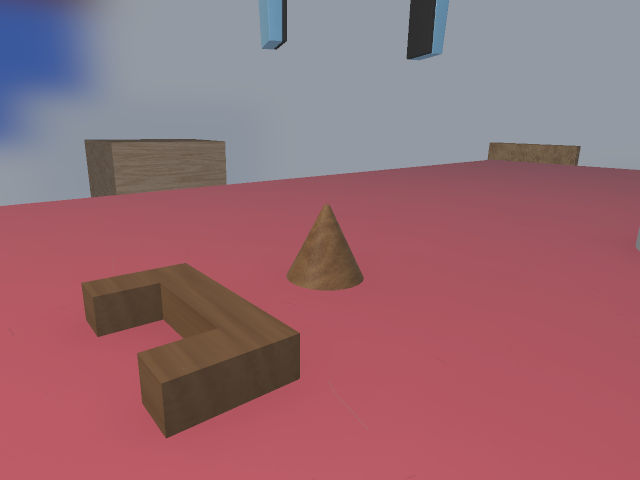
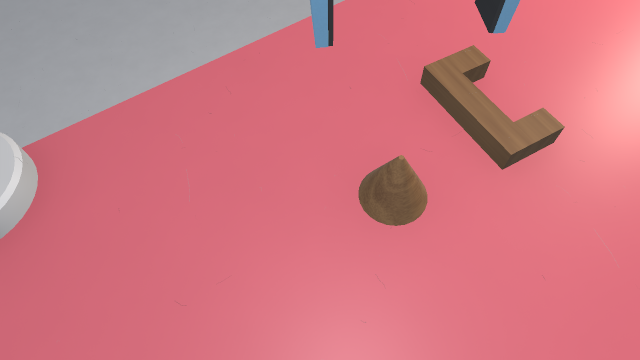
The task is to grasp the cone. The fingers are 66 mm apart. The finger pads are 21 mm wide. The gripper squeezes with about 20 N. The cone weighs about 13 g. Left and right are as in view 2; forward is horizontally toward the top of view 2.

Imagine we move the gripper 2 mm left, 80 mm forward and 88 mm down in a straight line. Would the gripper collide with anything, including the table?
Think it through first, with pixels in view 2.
Path of the gripper's tip: (406, 24) to (373, 55)
Height above the table: 116 mm to 28 mm
Nothing is in the way.
Answer: No
